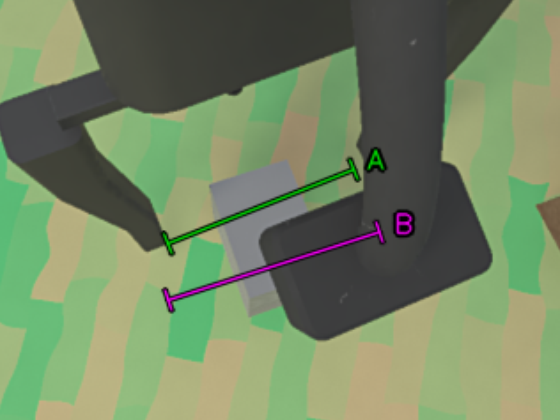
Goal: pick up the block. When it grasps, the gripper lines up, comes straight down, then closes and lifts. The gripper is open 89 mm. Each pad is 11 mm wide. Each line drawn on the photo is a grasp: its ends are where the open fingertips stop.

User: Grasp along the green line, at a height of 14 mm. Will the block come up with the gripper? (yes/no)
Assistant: yes
